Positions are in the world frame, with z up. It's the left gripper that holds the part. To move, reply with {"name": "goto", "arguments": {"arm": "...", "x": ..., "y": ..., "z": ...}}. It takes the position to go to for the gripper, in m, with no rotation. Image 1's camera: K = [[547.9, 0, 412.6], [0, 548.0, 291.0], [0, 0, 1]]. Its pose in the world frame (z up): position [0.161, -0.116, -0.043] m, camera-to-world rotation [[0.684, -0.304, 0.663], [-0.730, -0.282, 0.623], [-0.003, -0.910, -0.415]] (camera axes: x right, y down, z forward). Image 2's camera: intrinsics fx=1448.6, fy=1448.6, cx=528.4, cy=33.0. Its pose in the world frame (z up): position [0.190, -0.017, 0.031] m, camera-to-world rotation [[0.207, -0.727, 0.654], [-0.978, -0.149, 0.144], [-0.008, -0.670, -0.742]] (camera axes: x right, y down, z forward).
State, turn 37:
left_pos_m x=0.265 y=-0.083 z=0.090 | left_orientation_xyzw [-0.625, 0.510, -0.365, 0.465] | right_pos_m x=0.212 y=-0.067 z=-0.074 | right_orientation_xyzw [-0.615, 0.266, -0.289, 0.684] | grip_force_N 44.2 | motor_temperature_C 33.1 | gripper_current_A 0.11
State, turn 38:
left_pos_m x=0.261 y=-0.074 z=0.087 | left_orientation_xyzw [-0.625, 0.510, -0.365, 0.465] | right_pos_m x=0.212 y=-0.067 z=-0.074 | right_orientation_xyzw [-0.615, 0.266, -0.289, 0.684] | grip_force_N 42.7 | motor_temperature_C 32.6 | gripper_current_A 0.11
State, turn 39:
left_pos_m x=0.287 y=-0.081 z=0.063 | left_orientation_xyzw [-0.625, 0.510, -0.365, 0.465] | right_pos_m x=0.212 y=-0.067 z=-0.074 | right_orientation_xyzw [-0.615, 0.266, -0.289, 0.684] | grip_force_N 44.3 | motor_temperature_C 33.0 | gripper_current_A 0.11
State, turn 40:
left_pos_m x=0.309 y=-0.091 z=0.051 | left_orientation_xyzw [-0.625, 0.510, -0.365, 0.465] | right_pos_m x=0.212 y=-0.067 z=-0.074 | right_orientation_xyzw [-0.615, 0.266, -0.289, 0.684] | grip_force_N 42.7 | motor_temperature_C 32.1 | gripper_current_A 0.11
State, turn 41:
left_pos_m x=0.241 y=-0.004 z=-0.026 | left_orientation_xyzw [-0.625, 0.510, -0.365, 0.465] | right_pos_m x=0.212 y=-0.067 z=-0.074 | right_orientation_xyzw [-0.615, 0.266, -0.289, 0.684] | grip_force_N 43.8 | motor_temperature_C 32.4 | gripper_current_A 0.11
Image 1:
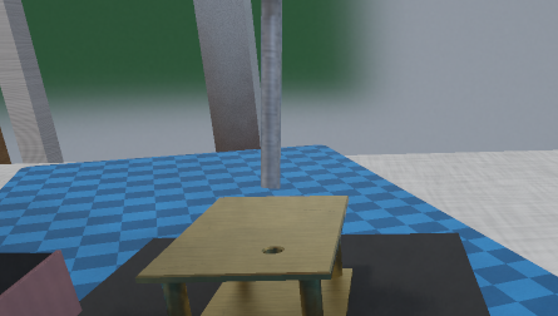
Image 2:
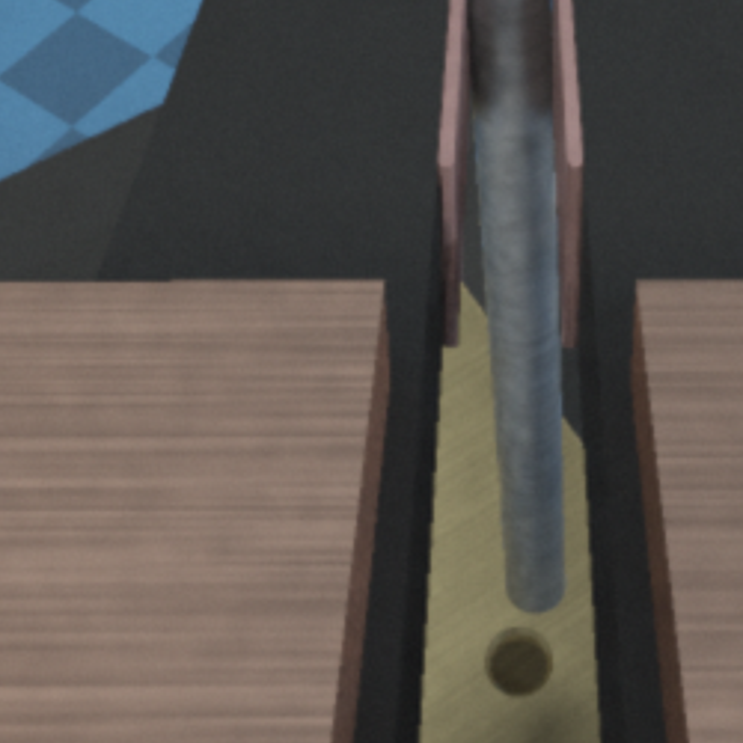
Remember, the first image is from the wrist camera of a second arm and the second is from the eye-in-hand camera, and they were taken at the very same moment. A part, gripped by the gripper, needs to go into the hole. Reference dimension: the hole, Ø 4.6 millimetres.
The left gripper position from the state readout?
x=0.241 y=-0.004 z=-0.026
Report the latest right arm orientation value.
[-0.615, 0.266, -0.289, 0.684]
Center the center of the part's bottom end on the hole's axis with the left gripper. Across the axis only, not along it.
{"name": "goto", "arguments": {"arm": "left", "x": 0.241, "y": -0.003, "z": -0.026}}
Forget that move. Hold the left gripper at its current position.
{"name": "goto", "arguments": {"arm": "left", "x": 0.241, "y": -0.004, "z": -0.026}}
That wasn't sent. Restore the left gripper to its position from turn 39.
{"name": "goto", "arguments": {"arm": "left", "x": 0.287, "y": -0.081, "z": 0.063}}
